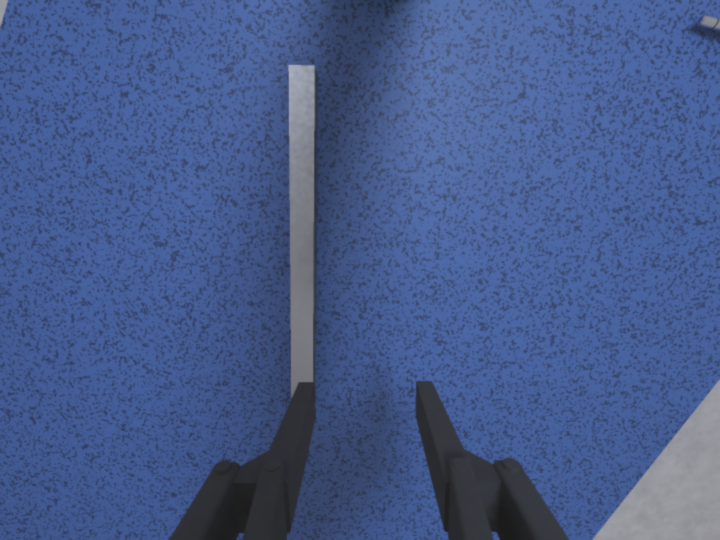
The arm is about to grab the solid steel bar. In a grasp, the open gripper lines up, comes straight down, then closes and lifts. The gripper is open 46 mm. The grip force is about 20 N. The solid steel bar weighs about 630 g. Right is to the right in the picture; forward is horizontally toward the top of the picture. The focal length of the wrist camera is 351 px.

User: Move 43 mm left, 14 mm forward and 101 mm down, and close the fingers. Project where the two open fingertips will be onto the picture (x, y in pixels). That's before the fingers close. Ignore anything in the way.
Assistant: [274, 306] and [337, 305]

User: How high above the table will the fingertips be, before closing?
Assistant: 21 mm

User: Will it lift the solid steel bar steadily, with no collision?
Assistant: No.

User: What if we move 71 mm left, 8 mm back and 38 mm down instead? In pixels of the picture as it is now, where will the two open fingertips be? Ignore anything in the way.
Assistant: [199, 375] and [279, 374]

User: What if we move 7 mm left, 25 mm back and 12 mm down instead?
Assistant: [305, 432] and [396, 431]

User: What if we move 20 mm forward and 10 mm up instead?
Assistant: [311, 370] and [420, 369]

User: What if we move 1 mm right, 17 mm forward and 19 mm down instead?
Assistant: [320, 347] and [412, 346]

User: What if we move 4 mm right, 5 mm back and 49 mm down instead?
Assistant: [333, 362] and [410, 361]

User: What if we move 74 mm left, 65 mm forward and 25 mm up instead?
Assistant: [92, 272] and [221, 270]

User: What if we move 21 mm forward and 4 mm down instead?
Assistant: [315, 352] and [415, 351]

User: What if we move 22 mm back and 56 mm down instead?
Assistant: [328, 381] and [401, 380]
